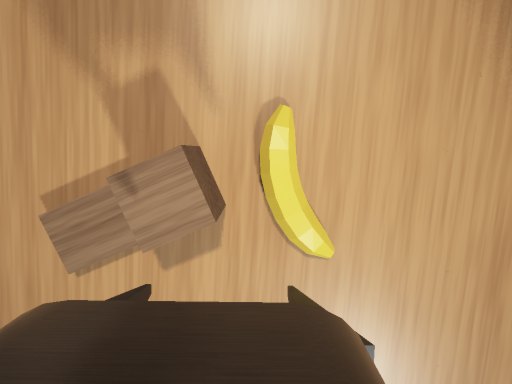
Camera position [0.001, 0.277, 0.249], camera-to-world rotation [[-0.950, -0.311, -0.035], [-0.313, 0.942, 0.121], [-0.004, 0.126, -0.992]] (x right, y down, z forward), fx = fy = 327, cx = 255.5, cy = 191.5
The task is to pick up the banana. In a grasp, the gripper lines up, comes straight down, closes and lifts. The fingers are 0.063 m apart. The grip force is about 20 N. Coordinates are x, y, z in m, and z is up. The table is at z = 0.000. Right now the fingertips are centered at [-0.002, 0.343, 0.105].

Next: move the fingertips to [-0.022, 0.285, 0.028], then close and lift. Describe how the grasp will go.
The fingers miss it, and close on air.

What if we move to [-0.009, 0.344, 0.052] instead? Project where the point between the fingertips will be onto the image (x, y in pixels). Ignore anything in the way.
[238, 258]
